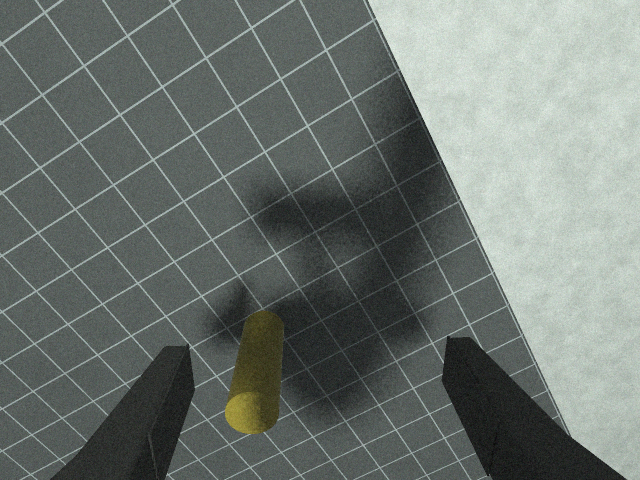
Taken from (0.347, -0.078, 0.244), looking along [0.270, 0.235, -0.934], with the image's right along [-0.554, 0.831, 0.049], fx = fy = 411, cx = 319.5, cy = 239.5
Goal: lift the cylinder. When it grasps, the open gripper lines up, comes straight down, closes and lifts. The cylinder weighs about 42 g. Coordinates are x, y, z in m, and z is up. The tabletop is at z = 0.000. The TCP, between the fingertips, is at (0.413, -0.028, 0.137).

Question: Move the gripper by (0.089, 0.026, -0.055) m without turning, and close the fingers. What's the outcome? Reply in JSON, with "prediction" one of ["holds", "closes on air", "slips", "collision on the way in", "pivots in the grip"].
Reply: {"prediction": "closes on air"}

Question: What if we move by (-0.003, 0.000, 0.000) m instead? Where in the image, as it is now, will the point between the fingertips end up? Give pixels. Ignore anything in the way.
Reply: (325, 356)

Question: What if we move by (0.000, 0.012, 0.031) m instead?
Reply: (364, 461)

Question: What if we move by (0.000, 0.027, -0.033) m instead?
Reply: (370, 339)

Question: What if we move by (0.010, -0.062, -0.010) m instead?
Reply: (134, 279)
